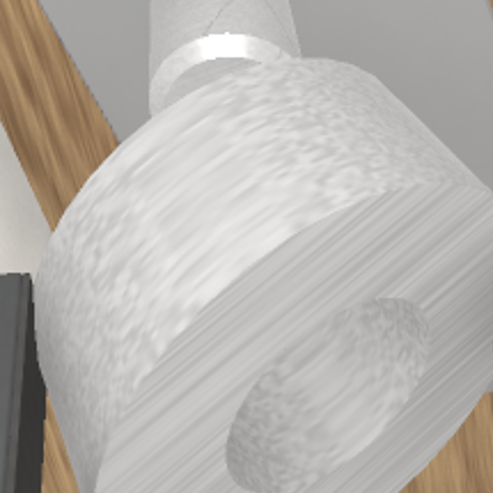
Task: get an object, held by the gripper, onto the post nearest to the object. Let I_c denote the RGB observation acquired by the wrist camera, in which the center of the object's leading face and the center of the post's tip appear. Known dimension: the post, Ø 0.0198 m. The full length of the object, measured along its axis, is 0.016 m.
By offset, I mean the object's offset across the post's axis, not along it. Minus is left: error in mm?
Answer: -0.8 mm
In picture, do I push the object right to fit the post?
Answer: Yes
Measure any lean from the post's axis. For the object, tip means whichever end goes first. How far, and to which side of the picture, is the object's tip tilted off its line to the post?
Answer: 25.1° to the left
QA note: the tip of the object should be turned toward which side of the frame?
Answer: Right
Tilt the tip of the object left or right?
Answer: Right
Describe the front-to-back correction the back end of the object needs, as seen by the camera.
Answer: Leaning toward the camera
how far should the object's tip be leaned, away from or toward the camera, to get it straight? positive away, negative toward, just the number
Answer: +3.9°
